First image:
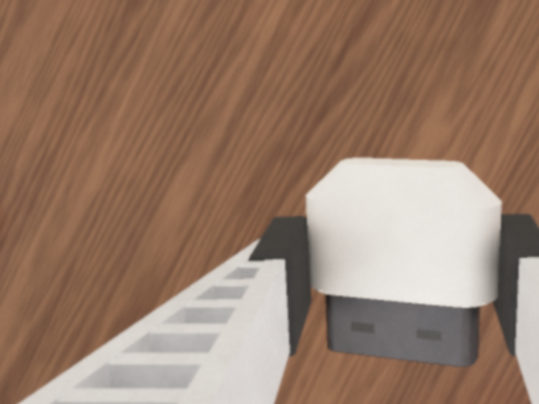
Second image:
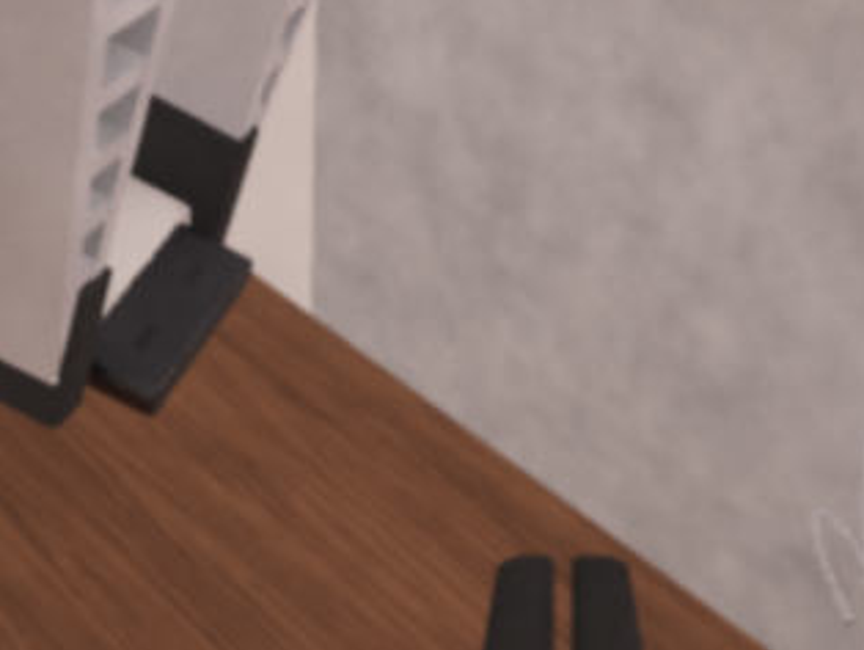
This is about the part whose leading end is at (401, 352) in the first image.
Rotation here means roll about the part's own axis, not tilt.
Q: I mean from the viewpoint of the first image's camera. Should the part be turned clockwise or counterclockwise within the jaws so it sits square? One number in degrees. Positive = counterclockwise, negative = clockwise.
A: 17
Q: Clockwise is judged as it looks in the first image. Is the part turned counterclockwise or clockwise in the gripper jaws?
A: Clockwise
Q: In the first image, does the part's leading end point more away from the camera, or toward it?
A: Away
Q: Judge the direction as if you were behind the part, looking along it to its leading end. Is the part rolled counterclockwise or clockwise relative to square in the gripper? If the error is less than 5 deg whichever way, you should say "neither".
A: Clockwise
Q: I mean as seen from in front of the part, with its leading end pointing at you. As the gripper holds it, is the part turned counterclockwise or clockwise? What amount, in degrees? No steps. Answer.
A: 17 deg counterclockwise
